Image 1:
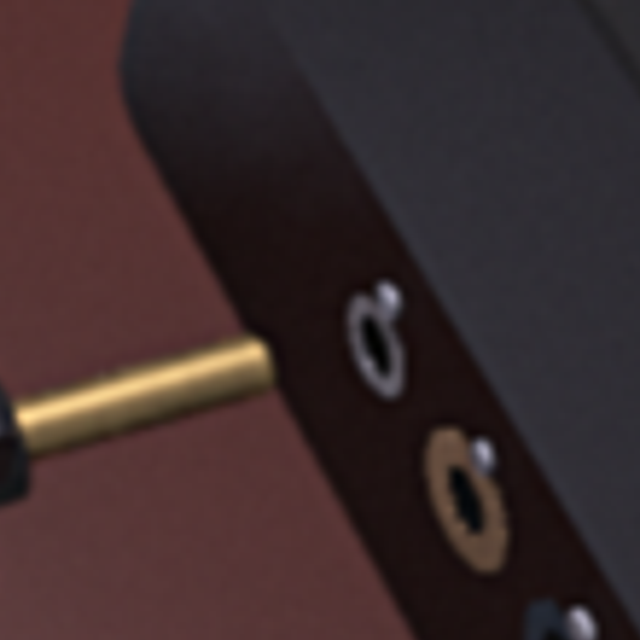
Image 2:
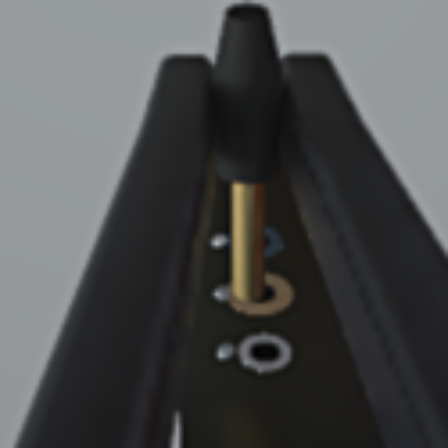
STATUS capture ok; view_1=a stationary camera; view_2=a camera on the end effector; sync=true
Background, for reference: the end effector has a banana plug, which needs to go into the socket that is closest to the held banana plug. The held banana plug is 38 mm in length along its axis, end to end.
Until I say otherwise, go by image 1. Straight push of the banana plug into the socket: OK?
No. Move the banana plug 1 mm toward the bottom of the picture and 2 mm away from the viewer. Then guide it straight in.

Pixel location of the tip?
[264, 362]

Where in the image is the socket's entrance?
[376, 345]

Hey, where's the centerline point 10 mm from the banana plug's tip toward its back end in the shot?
[121, 403]

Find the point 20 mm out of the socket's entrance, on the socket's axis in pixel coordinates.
[94, 427]

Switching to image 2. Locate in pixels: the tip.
[249, 295]

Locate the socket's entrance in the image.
[265, 352]

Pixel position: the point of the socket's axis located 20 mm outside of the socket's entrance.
[264, 212]

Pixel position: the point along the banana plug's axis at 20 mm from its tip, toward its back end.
[248, 152]

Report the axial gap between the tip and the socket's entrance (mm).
8

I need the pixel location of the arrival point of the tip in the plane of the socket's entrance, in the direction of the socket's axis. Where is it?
[249, 352]

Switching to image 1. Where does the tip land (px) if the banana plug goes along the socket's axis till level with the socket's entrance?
[382, 328]
